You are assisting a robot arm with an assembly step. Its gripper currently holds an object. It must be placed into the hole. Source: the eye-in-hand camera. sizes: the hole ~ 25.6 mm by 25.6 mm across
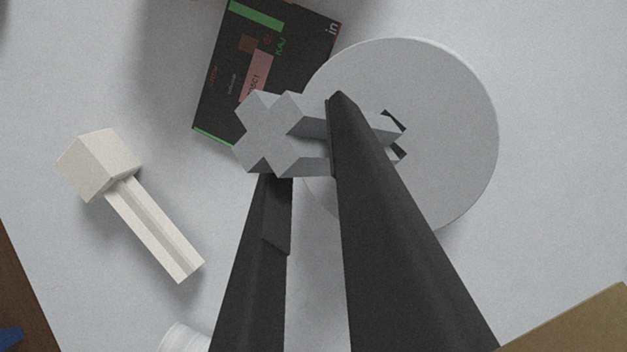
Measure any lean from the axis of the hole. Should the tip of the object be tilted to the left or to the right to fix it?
The tip should be tilted to the left.
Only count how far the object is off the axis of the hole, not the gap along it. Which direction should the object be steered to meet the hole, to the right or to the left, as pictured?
It should be steered to the left.
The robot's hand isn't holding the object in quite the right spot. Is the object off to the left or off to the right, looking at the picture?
It's off to the right.
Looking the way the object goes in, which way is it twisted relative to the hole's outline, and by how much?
Clockwise, 5.1°
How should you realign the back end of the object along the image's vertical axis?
Tilt it down
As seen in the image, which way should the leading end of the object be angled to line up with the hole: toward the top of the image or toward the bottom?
top
